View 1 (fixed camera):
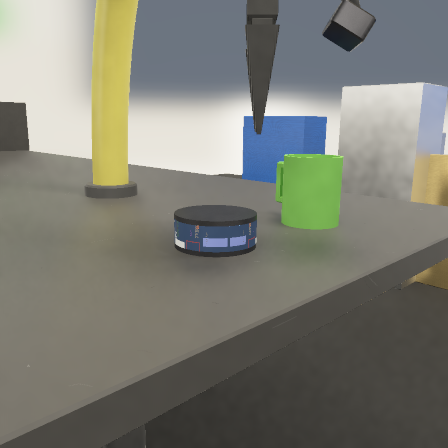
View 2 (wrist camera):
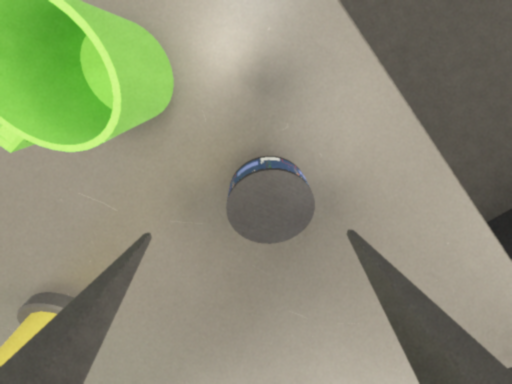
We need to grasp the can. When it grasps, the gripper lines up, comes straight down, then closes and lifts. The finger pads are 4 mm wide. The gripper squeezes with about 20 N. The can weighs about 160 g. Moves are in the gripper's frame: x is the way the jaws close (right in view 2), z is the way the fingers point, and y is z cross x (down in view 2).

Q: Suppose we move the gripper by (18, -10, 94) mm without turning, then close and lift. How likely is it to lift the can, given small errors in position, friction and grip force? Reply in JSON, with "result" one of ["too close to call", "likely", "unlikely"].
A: {"result": "unlikely"}

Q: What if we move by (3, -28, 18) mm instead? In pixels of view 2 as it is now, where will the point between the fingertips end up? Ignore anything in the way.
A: (255, 171)

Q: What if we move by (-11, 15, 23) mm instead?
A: (234, 228)
